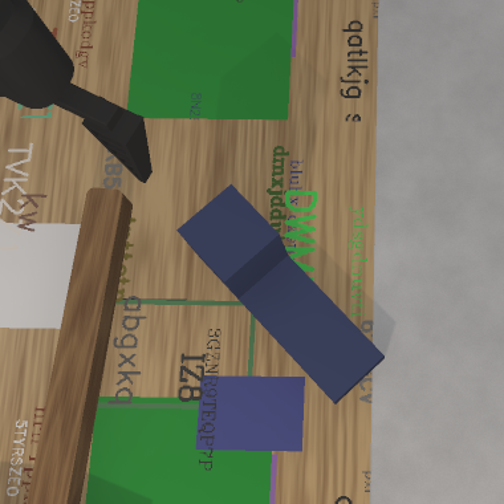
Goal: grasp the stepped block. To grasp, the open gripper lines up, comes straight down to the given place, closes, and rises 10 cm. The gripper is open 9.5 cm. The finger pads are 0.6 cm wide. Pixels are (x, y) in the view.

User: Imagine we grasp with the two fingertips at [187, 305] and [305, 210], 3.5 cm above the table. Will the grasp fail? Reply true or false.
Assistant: false
